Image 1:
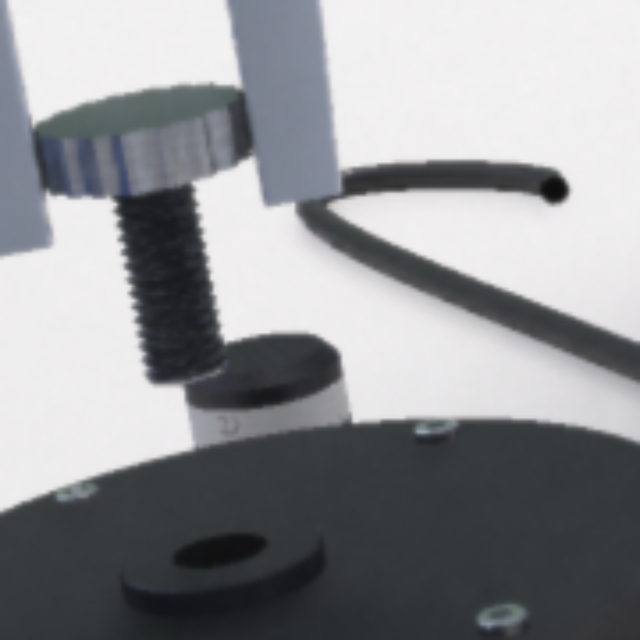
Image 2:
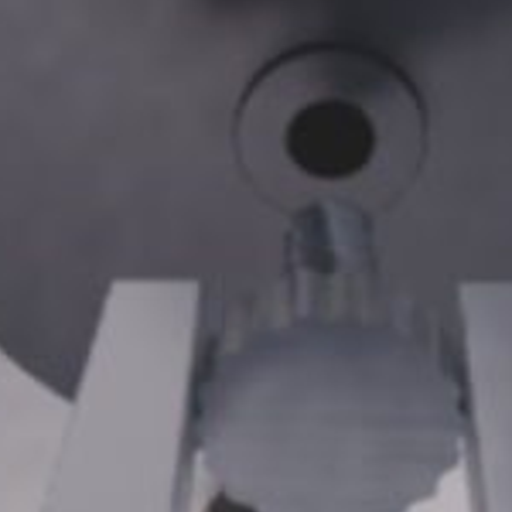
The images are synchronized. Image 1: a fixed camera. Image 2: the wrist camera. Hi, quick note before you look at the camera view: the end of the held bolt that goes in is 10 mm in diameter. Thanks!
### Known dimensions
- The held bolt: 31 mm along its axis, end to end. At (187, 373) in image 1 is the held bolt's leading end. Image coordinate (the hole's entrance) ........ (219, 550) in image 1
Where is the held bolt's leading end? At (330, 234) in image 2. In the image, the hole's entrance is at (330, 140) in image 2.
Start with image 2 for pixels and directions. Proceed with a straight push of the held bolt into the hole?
Yes. It's lined up and straight, so slide it straight in.
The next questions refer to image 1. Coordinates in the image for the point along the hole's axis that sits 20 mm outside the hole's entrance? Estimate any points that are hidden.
(189, 386)
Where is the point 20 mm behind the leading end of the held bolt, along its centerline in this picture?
(155, 204)
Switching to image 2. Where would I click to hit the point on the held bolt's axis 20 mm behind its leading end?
(330, 350)
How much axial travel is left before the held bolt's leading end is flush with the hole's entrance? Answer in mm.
21.6 mm
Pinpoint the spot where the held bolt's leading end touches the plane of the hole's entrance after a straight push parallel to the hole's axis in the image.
(330, 138)
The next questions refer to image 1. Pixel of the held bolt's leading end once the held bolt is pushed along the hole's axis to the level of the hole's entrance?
(220, 551)
